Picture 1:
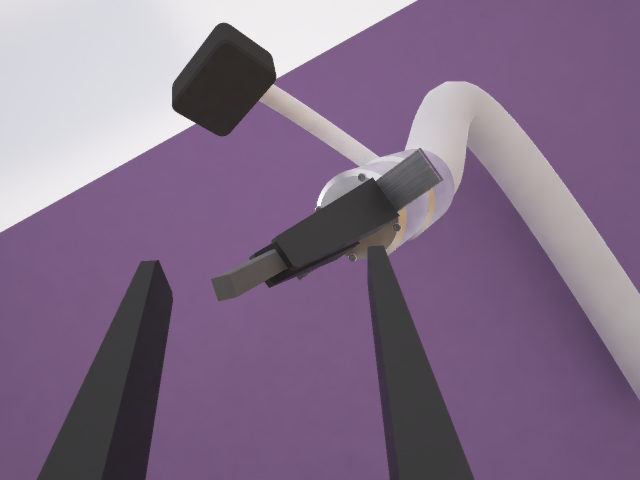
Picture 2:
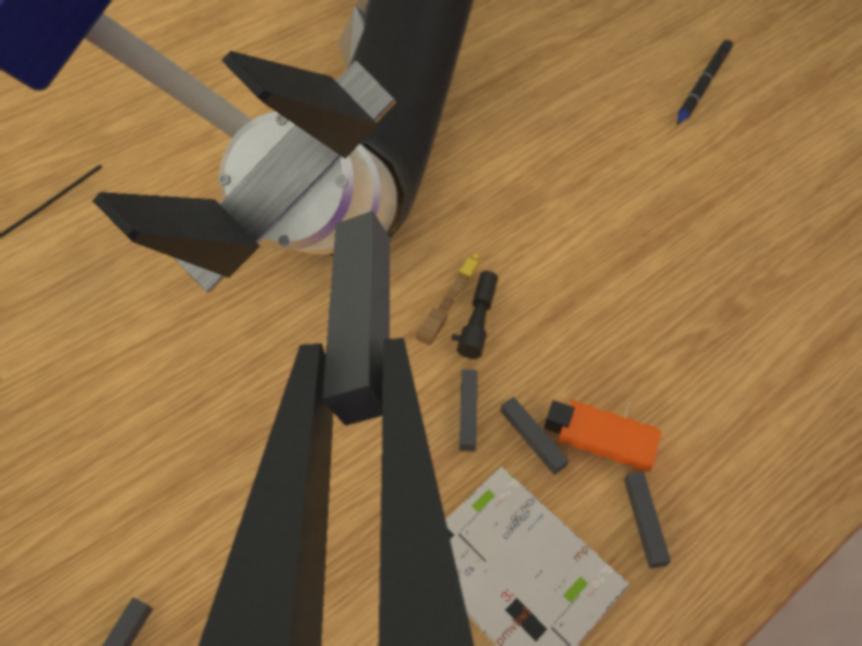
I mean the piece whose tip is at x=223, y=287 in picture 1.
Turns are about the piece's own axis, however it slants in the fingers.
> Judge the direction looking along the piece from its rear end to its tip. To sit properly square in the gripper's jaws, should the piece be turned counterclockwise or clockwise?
clockwise
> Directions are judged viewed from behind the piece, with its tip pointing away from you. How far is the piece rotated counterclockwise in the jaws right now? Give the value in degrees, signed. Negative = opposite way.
19
